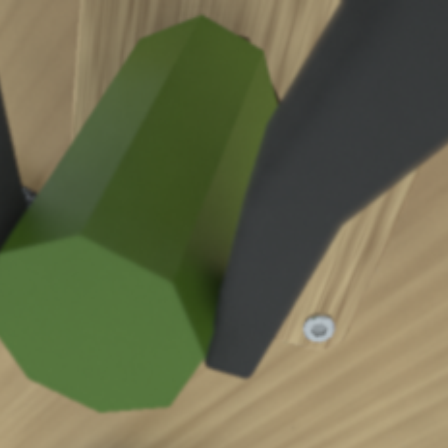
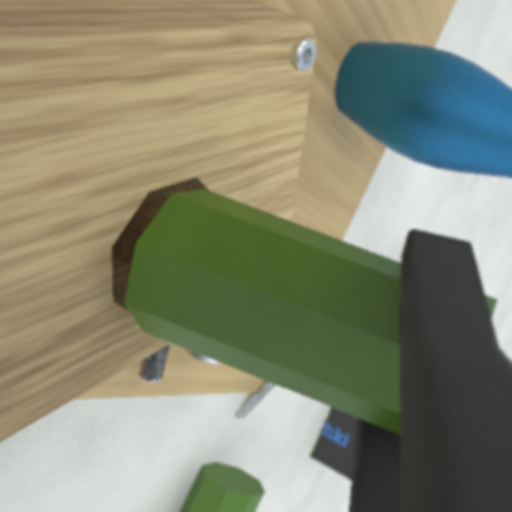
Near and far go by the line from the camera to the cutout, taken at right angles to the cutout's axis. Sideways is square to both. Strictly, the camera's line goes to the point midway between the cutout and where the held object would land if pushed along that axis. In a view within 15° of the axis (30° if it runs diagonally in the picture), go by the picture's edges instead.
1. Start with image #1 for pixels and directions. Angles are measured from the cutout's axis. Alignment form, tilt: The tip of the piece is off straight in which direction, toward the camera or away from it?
The tip is off straight by 11° toward the camera.
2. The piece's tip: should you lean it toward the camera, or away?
away
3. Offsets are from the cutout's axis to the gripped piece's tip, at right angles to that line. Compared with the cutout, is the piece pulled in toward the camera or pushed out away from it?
Pulled in
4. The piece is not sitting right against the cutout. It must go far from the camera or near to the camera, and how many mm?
Far from the camera, by 1.7 mm.
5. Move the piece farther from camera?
Yes
